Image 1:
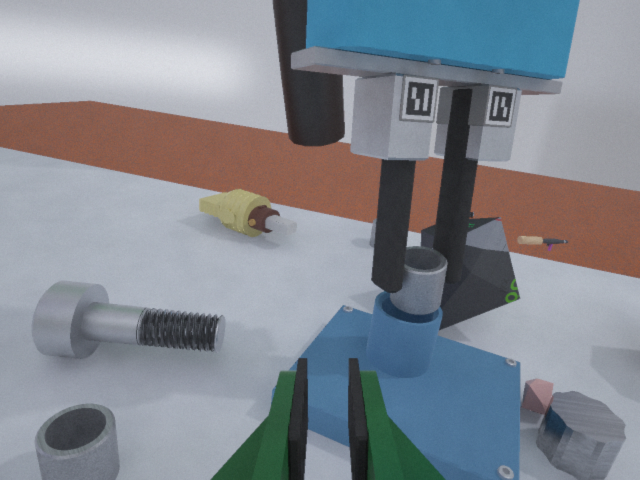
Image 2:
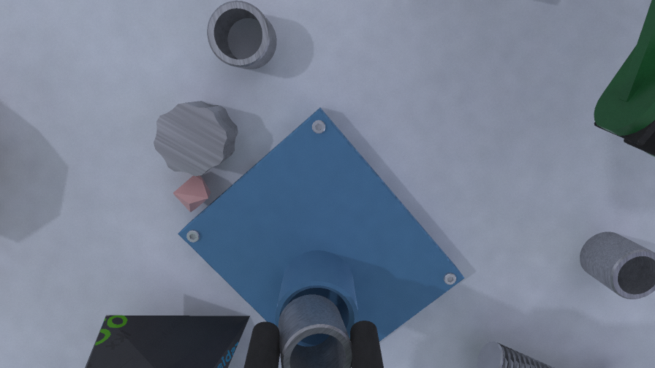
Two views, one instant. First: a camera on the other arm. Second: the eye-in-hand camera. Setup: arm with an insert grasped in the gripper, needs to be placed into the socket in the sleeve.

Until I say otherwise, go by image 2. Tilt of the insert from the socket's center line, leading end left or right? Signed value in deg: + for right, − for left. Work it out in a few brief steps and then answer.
Leading end at [310, 324]
20 mm back along its center line: [316, 353]
If it were straight, that would be at [308, 357]
The difference has a component of 8.4 px right
At about 2.86 px/mm, that's 8.4 / 2.86 = 2.9 mm
Its back end leans asin(2.9 / 20) = 8° that way, so its leading end points left
Final answer: -8
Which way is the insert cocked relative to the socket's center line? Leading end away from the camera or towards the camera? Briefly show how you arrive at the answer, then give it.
If it were straight, the insert would be seen about 33° from end-on
It's seen about 29° from end-on
Its back end leans 33 - 29 = 4° towards the camera, so its leading end points away from the camera
Final answer: away
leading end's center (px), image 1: [415, 298]
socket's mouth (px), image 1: [408, 306]
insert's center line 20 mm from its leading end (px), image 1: [419, 265]
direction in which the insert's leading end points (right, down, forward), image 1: [-0.01, 0.87, 0.50]
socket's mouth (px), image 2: [316, 319]
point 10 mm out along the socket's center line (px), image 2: [316, 334]
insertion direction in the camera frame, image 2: [-0.01, -0.23, 0.97]
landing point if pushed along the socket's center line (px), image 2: [310, 318]
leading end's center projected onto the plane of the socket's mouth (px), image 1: [413, 306]
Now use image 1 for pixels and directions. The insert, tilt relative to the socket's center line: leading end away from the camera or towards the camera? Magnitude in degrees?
away, 9°
